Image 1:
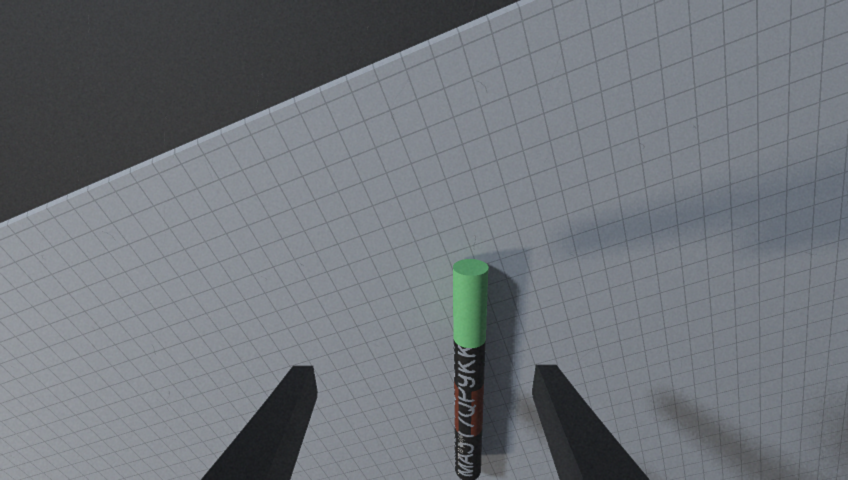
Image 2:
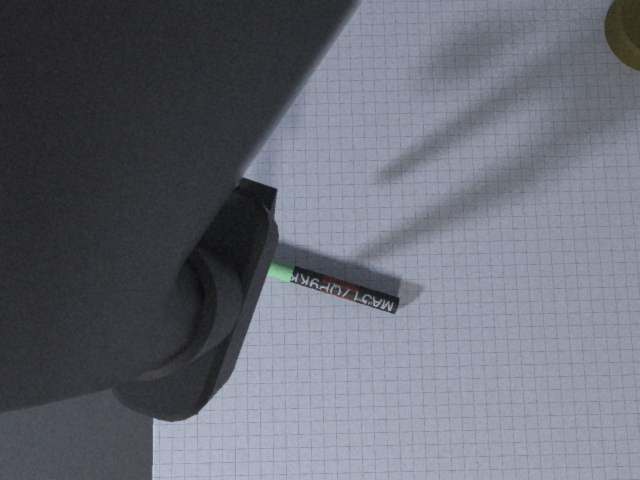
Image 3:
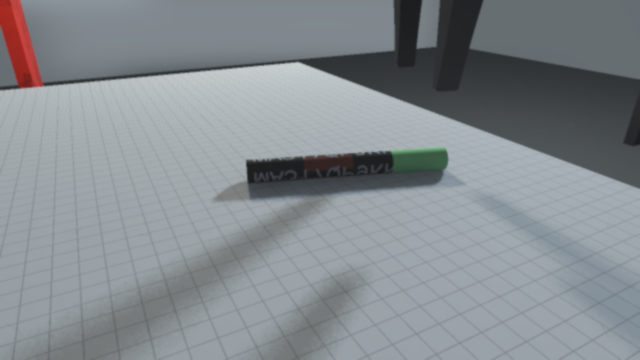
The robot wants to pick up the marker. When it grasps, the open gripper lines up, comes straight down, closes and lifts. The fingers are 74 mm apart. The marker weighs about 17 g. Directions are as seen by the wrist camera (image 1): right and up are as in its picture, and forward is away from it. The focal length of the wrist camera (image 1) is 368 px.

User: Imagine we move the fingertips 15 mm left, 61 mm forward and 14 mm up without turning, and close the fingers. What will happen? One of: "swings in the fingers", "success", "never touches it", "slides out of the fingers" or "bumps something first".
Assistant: bumps something first

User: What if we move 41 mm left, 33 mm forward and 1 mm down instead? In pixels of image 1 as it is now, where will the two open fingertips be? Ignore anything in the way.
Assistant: (243, 352) and (415, 351)

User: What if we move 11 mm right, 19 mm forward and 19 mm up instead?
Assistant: (358, 312) and (547, 311)

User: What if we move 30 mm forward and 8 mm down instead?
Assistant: (336, 371) and (512, 370)
